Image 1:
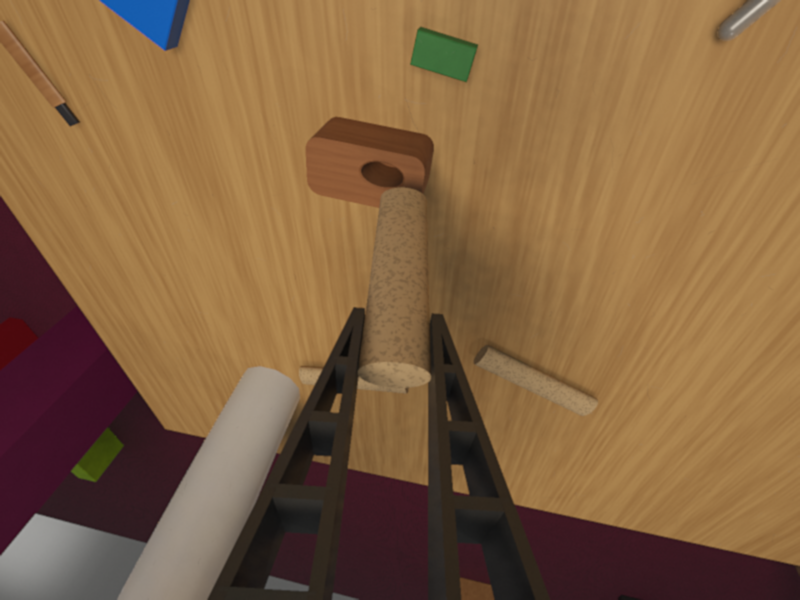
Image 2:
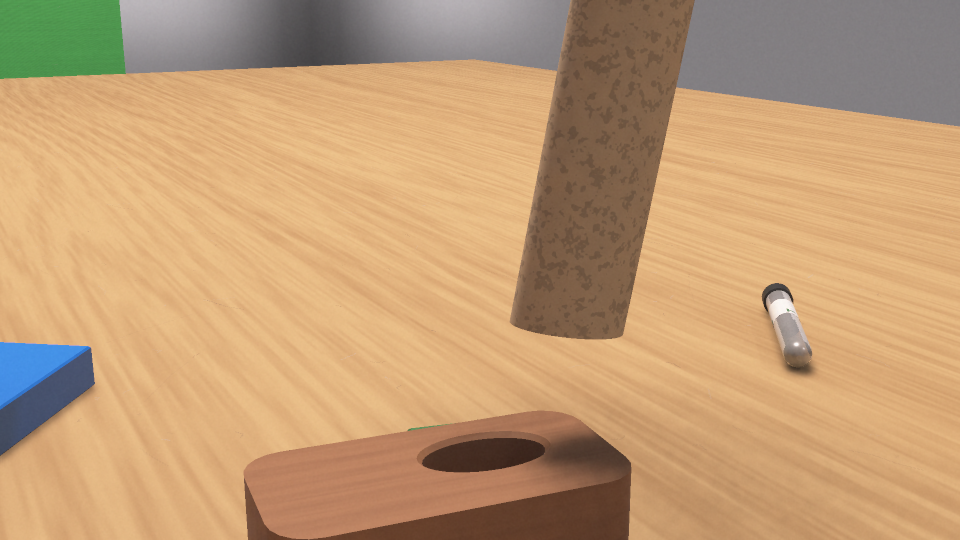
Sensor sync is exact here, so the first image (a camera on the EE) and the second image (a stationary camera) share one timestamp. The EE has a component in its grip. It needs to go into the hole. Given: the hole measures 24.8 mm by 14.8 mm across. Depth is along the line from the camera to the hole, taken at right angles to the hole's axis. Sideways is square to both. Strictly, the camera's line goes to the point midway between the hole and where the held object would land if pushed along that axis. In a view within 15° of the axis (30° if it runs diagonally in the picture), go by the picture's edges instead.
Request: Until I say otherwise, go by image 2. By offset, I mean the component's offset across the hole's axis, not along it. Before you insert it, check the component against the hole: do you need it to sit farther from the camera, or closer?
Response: Closer
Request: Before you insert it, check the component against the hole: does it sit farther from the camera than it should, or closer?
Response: Farther
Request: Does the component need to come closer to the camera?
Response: Yes.
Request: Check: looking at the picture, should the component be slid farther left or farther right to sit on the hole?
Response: Farther left
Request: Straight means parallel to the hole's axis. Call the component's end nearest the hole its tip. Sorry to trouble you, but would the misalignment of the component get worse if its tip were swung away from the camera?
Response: No
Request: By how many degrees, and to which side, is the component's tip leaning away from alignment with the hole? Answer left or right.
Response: 10 degrees, left
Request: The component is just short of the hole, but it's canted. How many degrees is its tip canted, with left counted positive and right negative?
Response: +10°
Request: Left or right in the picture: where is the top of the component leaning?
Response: Right
